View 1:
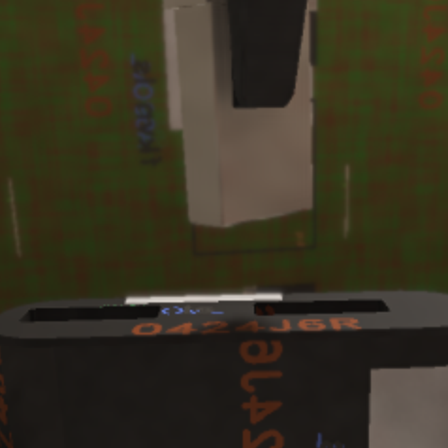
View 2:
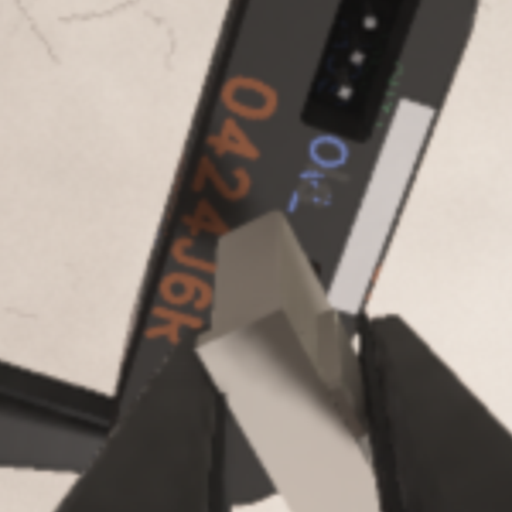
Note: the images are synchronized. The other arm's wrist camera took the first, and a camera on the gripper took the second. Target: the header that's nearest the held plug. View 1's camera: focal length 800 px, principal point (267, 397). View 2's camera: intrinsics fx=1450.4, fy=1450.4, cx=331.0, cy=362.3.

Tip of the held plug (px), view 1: (253, 216)
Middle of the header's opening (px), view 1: (320, 307)
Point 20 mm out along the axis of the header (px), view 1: (321, 126)
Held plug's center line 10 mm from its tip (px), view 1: (249, 121)
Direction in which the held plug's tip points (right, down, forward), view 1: [0.04, 0.93, 0.36]
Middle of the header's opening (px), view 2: (261, 333)
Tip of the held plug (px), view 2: (291, 303)
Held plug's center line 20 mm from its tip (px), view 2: (297, 415)
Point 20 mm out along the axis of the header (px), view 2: (261, 442)
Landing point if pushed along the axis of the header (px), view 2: (289, 255)
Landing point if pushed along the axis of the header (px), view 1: (255, 308)
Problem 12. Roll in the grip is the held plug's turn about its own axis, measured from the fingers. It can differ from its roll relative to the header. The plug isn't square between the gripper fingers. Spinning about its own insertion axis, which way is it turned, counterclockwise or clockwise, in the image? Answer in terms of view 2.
counterclockwise
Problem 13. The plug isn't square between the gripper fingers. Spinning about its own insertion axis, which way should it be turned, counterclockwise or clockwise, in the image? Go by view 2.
clockwise
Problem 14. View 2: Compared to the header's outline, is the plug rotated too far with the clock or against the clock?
against
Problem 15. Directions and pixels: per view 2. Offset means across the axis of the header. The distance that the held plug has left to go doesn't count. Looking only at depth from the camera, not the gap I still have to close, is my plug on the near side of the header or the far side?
It's on the near side.
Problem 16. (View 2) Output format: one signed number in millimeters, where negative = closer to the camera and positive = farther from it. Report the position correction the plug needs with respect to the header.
7.2
